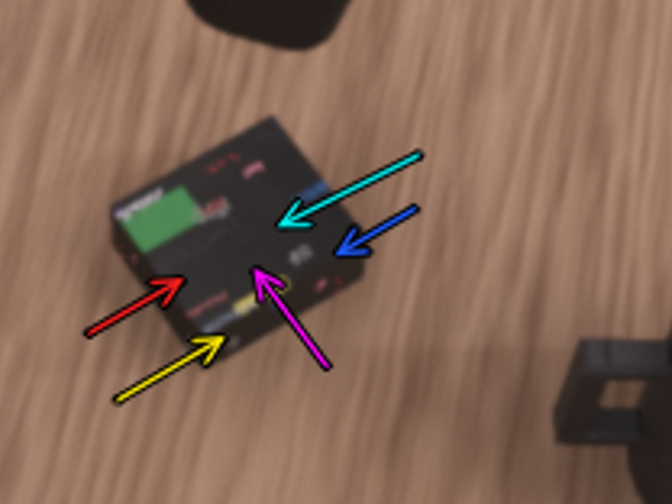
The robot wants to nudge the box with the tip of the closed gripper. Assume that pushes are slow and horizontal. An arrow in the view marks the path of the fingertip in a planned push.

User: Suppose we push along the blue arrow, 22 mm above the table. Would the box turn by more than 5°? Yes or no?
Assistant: Yes
